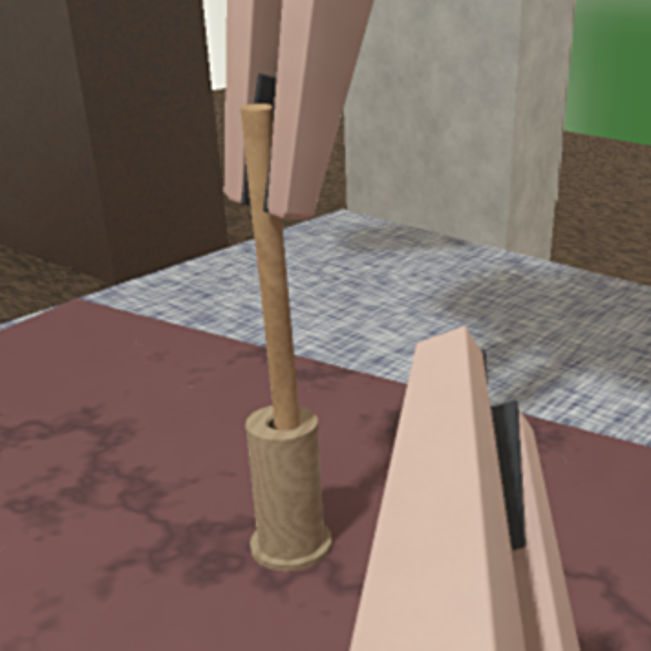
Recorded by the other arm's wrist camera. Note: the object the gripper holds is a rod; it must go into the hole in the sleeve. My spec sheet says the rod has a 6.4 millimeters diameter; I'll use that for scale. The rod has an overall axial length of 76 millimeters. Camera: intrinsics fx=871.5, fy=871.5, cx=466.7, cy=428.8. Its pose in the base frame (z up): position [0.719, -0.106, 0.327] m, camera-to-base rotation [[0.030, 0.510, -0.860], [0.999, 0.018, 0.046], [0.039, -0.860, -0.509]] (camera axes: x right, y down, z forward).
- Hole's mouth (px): [281, 421]
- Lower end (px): [287, 423]
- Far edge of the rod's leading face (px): [287, 417]
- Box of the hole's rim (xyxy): [267, 414, 296, 428]
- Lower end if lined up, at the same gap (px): [281, 420]
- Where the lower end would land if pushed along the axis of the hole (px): [287, 424]
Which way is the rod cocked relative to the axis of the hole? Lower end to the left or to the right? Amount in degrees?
Right, 1.2 degrees
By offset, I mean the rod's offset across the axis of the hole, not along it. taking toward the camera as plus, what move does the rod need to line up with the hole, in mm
-1.8 mm
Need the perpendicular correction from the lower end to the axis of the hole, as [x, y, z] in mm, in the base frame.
[-1.5, -1.7, 0.0]
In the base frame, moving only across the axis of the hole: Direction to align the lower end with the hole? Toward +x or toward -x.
-x
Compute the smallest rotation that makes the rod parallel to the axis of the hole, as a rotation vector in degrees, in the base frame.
[-1, -1, 0]
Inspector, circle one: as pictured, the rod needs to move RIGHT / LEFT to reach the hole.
Left
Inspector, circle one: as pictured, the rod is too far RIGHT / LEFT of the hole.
Right
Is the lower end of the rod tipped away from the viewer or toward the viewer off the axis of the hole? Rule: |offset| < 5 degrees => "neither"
neither
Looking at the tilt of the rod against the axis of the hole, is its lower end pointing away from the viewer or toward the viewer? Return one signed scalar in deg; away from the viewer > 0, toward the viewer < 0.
0.6
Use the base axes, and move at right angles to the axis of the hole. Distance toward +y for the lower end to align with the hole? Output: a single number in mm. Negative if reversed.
-1.7
